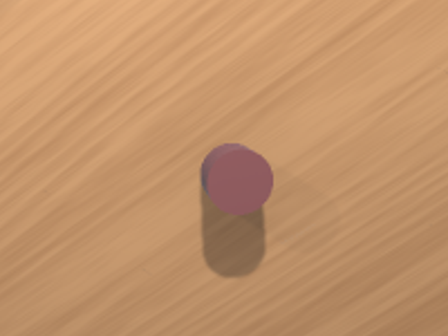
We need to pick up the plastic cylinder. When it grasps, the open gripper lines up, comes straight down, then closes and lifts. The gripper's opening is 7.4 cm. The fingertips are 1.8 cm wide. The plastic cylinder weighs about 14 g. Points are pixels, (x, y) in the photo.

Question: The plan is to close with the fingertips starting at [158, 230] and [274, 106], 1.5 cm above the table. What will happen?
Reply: It's held firmly, and lifts cleanly.
